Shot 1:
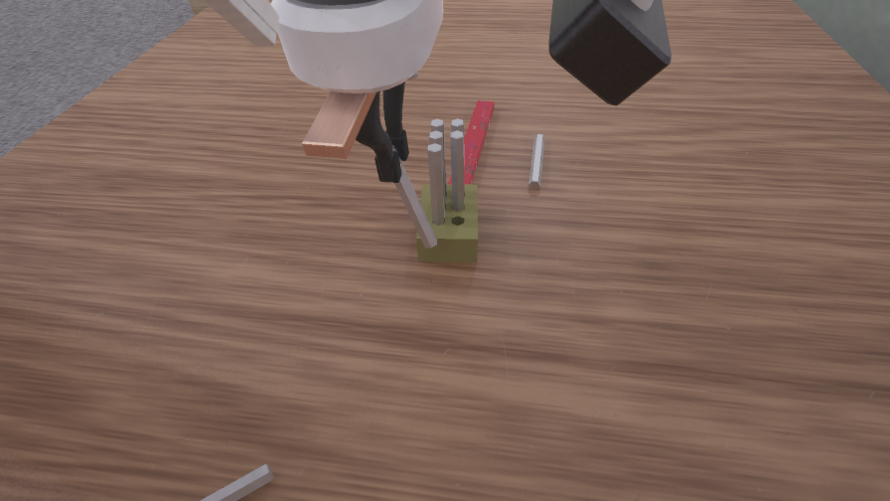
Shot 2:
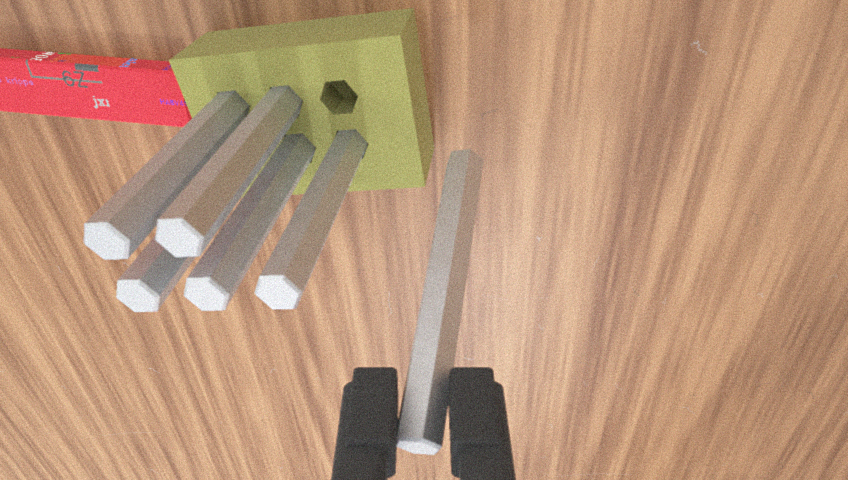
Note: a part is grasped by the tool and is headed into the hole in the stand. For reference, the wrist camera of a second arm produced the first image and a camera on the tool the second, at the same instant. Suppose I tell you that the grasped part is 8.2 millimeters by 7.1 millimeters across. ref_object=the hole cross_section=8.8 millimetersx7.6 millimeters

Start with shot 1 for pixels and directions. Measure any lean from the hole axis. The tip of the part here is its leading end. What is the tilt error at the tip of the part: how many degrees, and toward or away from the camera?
7° toward the camera
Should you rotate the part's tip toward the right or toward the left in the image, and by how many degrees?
Toward the left, 17°
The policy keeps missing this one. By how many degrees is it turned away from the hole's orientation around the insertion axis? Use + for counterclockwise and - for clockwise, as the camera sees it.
8°
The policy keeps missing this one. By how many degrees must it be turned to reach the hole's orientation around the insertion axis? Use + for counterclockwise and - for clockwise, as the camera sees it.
-8°
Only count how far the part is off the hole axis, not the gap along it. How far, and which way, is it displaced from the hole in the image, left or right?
15.7 mm left
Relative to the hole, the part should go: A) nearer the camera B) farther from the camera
B
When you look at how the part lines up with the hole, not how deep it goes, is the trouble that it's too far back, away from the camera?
No
